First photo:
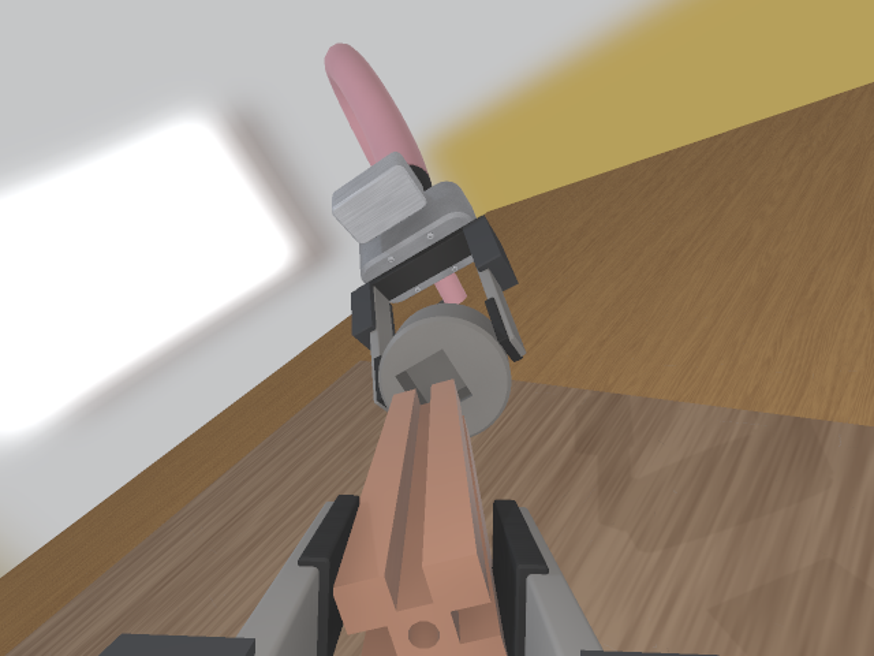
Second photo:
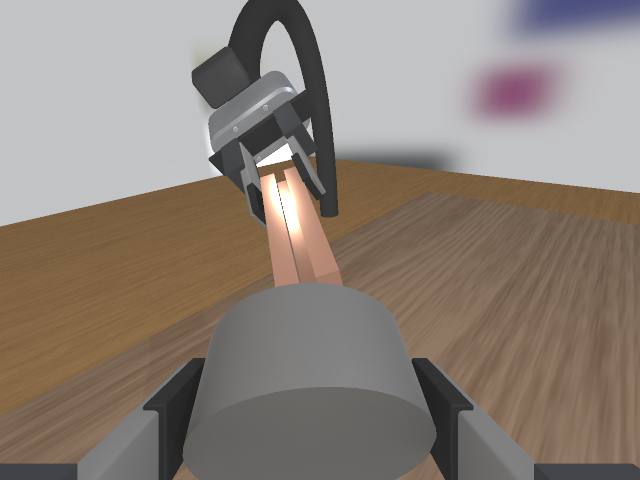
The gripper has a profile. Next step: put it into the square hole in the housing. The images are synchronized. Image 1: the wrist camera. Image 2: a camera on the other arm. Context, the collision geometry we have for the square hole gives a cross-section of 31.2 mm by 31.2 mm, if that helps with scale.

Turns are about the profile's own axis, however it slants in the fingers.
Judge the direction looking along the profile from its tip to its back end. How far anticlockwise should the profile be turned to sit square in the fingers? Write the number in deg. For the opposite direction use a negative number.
17

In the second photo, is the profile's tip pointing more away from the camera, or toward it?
toward
